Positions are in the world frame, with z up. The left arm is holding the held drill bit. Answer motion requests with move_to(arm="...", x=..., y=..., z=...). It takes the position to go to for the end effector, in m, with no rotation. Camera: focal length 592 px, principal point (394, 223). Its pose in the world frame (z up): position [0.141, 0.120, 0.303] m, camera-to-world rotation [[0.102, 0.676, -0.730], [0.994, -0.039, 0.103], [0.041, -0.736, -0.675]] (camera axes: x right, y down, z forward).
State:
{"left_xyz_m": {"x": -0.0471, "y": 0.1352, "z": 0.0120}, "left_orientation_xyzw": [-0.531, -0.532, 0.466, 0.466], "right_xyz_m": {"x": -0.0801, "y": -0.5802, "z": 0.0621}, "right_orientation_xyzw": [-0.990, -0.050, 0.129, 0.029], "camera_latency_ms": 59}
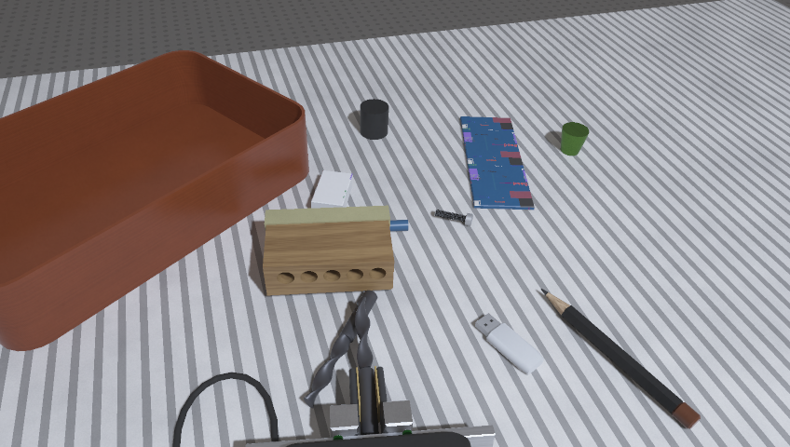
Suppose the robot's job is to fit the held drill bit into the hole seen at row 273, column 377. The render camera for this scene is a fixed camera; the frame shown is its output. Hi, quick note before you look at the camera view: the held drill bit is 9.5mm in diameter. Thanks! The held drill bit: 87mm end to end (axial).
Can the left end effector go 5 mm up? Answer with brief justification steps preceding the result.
Now at {"x": -0.0471, "y": 0.1352, "z": 0.0120}
Move by {"x": 0.0000, "y": 0.0000, "z": 0.0050}
x: -0.0471 + 0.0000 = -0.0471
y: 0.1352 + 0.0000 = 0.1352
z: 0.0120 + 0.0050 = 0.0170
=> move_to(arm="left", x=-0.0471, y=0.1352, z=0.0170)

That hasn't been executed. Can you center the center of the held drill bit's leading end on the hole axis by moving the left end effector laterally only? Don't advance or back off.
move_to(arm="left", x=-0.0471, y=0.1467, z=0.0173)
